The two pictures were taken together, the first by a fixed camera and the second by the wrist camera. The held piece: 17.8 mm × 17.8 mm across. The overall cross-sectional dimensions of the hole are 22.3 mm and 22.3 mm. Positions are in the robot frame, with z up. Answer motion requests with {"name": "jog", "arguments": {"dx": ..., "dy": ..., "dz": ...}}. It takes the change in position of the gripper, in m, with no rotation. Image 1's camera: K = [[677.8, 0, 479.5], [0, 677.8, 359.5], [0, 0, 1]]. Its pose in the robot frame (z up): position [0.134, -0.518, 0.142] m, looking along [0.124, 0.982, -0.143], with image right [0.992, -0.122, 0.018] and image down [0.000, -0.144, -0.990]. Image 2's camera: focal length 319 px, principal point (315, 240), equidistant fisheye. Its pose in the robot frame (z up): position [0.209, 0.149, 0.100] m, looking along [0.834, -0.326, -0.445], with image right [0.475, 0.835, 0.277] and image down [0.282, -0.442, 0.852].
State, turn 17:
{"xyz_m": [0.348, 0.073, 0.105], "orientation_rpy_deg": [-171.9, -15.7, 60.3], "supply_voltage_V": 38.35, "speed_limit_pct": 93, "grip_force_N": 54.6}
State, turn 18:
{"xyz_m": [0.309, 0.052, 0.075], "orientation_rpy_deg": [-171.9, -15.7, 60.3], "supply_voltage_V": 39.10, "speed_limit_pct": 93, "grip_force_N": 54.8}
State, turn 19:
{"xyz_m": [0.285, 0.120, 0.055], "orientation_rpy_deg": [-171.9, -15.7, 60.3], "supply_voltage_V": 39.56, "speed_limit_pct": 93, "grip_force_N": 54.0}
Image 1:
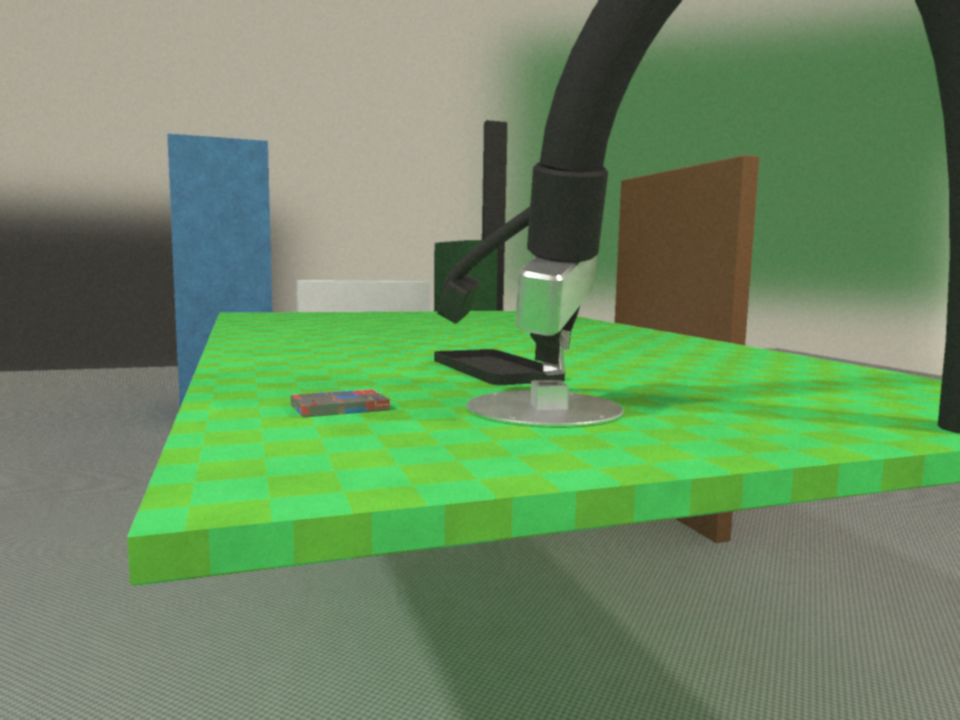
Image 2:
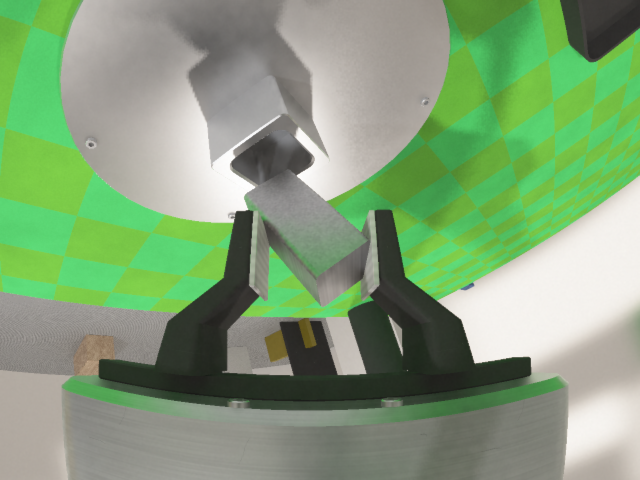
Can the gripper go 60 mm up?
{"name": "jog", "arguments": {"dx": 0.000, "dy": 0.000, "dz": 0.060}}
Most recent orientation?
[-171.9, -15.7, 60.3]
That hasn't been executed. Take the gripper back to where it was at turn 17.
{"name": "jog", "arguments": {"dx": 0.063, "dy": -0.047, "dz": 0.050}}
